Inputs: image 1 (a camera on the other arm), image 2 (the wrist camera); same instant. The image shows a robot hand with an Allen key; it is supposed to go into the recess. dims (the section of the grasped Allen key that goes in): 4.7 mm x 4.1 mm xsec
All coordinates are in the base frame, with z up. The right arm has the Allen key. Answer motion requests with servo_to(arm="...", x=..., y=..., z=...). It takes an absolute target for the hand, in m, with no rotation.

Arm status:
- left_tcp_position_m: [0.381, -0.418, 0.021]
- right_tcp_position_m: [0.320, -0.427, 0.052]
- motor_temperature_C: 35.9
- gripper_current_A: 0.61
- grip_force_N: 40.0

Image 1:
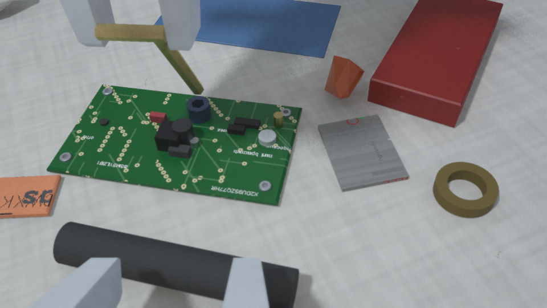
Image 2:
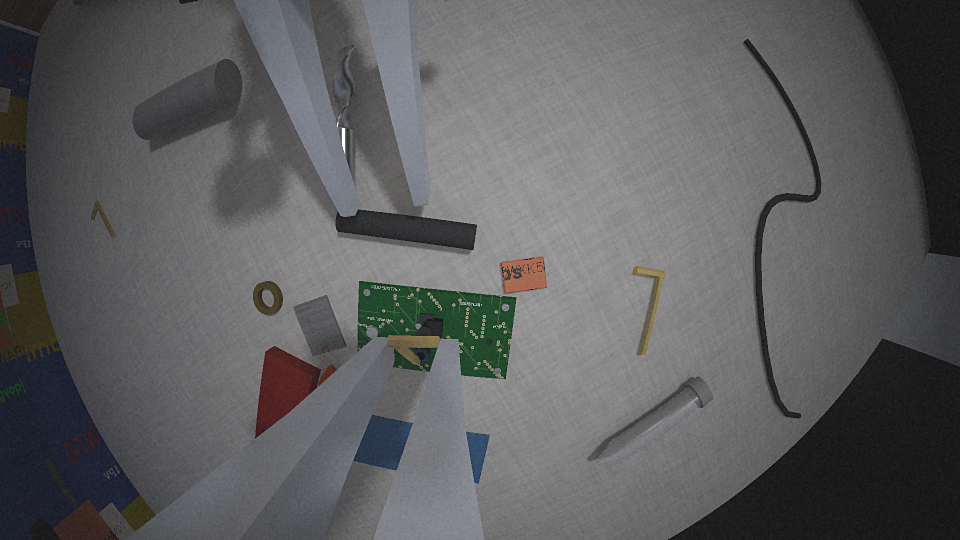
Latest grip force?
40.0 N
